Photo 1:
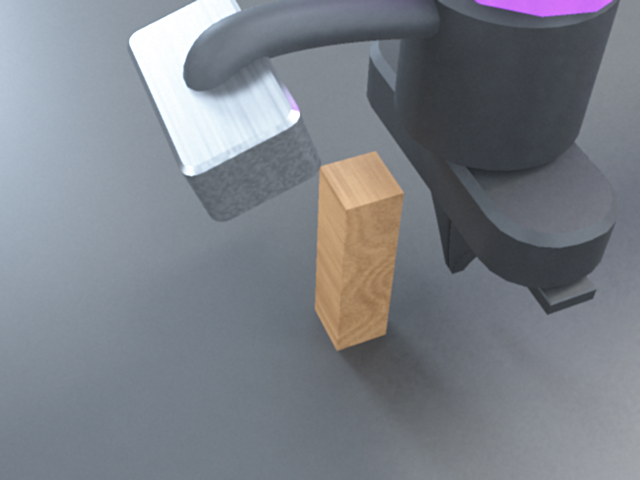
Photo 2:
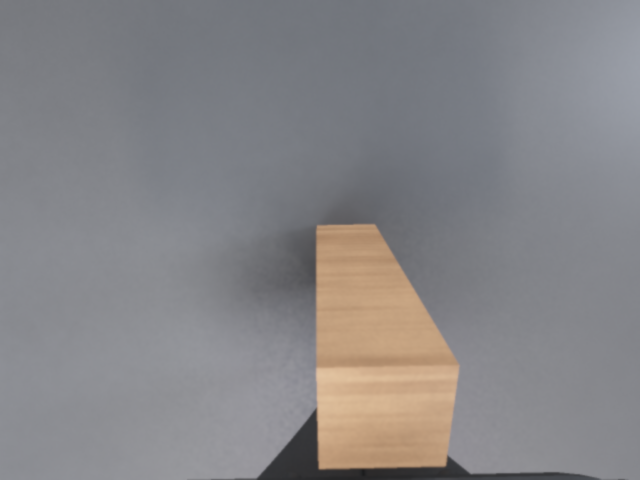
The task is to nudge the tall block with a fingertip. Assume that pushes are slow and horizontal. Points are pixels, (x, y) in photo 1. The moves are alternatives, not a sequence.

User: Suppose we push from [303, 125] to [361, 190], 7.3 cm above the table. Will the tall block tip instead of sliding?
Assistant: Yes

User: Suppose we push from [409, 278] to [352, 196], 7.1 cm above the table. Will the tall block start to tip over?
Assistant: Yes
